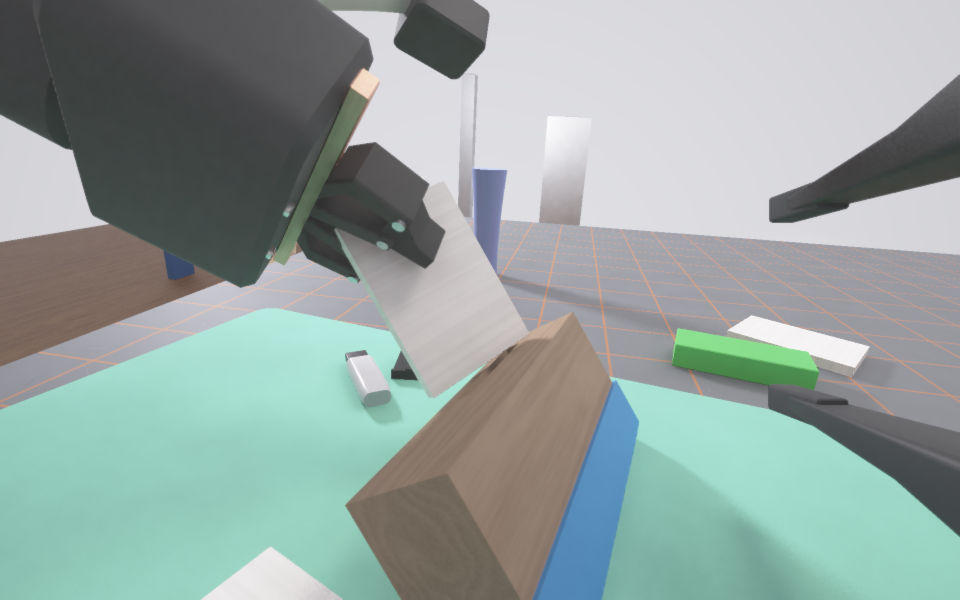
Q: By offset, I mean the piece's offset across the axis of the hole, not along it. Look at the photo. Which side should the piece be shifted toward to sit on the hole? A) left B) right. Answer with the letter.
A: B

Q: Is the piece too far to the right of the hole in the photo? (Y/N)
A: N

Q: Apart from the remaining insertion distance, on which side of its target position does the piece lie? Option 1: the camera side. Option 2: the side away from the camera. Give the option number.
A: 2

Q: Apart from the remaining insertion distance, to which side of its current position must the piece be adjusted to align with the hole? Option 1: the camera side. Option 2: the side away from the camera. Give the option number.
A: 1

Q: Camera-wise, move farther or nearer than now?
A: Nearer
